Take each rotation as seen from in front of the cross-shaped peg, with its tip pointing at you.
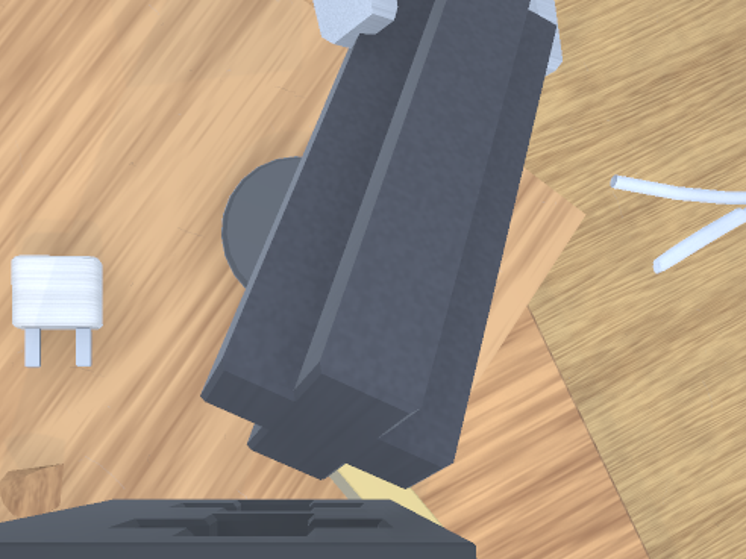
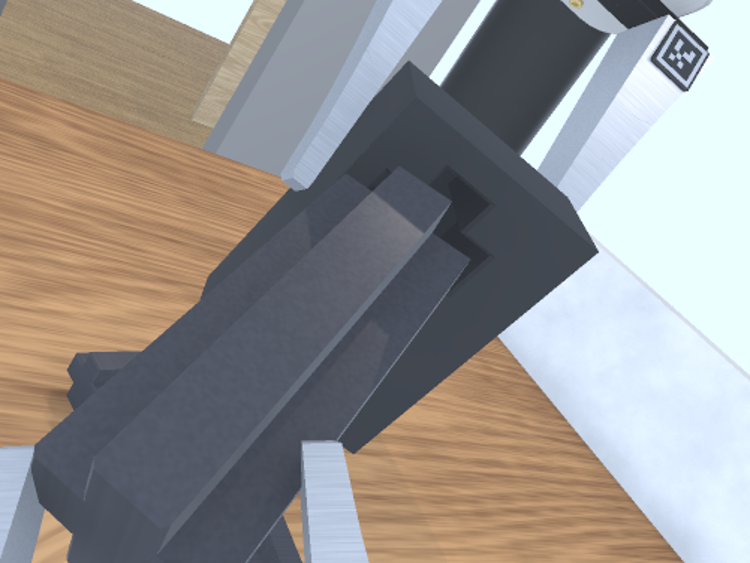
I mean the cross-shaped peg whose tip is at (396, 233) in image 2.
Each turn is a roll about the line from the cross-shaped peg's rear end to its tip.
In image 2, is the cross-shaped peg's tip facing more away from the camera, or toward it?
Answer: Away

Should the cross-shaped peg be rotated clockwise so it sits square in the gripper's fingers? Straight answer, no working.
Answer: Yes
